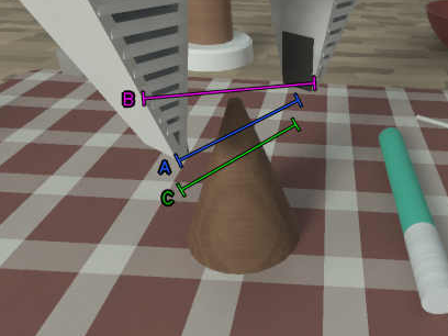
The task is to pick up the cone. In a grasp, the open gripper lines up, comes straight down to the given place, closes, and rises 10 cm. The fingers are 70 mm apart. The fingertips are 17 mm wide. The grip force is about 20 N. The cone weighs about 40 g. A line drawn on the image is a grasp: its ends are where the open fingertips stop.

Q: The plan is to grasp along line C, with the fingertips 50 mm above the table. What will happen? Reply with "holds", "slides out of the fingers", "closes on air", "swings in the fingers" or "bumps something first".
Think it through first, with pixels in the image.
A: Open fingertips: (181, 190) and (295, 124)
Way in: clear.
The fingers overlap it by 22 mm from their tips.
Width at the pads: 20 mm
Once gripped, the pads press on it about 20° from head-on.
Weight: about 40 g
Center of mass: (242, 201), 3 mm horizontally from the middle of where it's gripped
The pads can hold that.
Answer: holds
